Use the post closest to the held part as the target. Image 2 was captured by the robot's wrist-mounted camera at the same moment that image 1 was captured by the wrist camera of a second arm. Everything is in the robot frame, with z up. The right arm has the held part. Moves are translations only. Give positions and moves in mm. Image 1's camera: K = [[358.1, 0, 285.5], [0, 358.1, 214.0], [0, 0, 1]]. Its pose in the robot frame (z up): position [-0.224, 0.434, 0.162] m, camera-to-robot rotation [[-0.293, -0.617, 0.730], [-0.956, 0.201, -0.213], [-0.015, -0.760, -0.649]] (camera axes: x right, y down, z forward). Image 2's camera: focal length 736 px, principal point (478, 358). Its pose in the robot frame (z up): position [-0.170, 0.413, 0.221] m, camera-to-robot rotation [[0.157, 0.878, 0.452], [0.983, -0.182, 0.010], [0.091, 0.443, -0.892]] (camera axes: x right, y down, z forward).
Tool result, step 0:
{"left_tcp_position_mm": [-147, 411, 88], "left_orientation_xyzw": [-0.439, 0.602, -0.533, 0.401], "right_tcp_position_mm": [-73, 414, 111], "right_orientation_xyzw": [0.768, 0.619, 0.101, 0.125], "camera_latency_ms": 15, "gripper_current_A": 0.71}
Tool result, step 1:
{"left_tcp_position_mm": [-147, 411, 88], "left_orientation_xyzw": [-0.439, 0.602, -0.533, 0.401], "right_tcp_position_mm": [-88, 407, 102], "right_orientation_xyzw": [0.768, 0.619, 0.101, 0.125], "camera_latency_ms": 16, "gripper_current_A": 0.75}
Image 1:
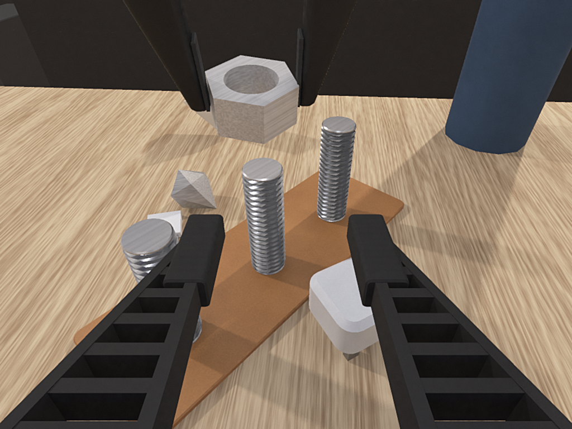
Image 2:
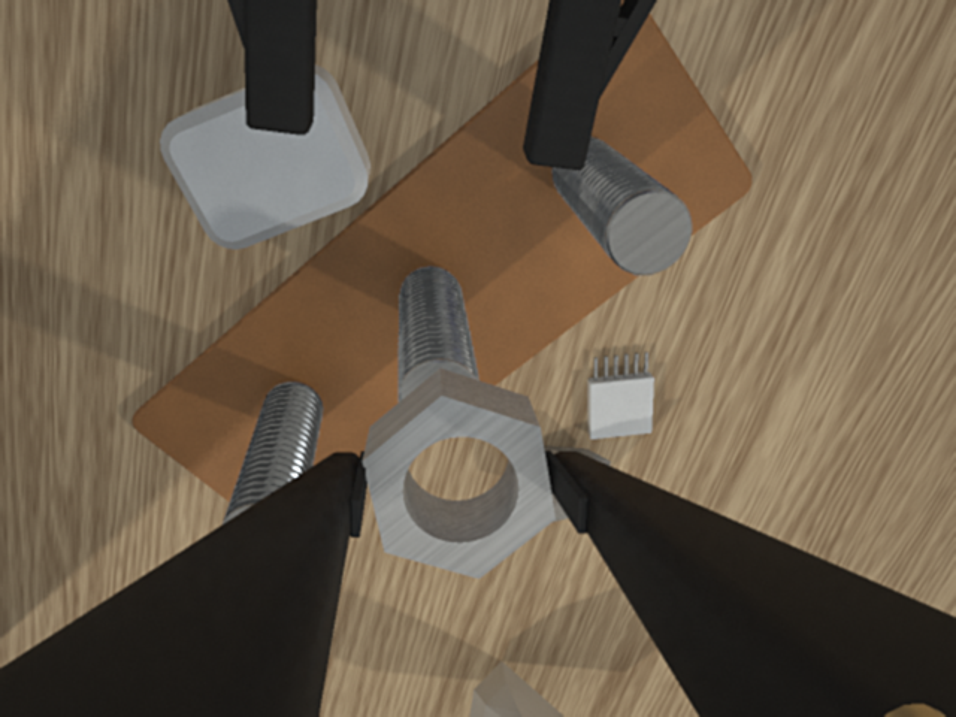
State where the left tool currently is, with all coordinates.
[-147, 411, 88]
